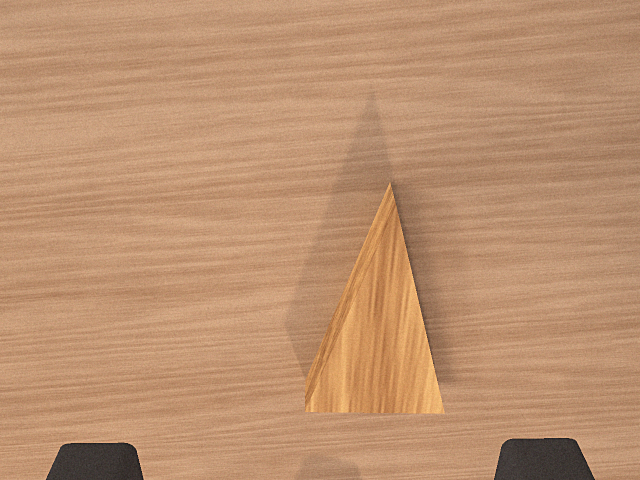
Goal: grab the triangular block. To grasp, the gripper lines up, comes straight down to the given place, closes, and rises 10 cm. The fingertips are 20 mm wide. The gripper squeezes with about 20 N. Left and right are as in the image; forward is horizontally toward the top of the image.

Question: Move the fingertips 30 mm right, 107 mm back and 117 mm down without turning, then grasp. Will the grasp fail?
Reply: Yes

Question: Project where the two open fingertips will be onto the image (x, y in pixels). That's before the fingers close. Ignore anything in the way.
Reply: [314, 408] and [456, 407]
